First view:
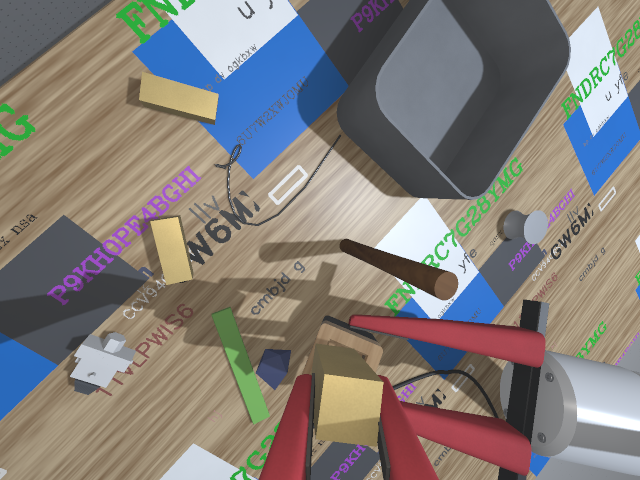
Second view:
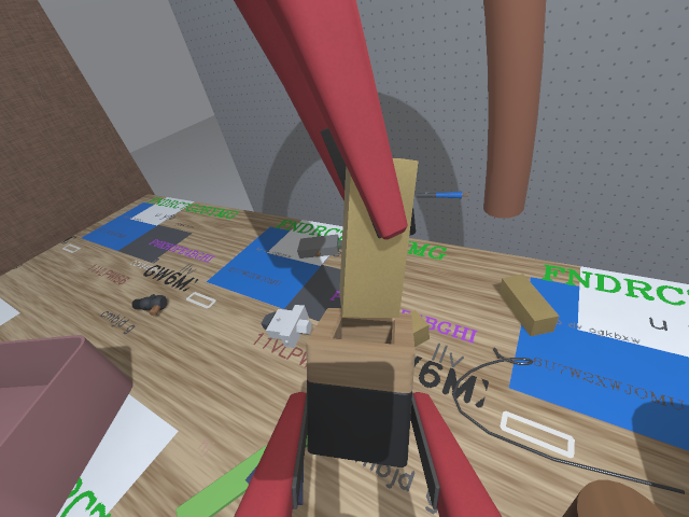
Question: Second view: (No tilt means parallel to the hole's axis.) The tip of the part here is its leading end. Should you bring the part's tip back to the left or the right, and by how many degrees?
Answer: The right, 3°
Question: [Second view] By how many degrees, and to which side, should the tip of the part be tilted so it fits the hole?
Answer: 3° to the right
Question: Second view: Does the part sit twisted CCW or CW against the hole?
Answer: It sits twisted 14° CCW.
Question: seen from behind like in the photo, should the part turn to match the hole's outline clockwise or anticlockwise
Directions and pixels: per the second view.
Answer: clockwise
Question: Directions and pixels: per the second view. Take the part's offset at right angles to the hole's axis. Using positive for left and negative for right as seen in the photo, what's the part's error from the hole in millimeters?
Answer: -0.7 mm
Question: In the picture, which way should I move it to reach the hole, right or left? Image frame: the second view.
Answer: left
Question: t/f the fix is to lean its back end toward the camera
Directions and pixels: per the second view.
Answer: false
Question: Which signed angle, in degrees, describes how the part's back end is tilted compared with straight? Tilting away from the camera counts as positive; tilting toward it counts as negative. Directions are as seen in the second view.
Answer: -7°
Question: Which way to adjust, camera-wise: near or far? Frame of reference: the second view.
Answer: Near.
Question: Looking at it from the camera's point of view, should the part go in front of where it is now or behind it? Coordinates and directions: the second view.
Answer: front
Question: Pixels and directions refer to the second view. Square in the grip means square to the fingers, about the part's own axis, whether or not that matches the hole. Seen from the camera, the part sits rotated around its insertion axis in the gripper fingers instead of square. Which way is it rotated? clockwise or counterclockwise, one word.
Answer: clockwise
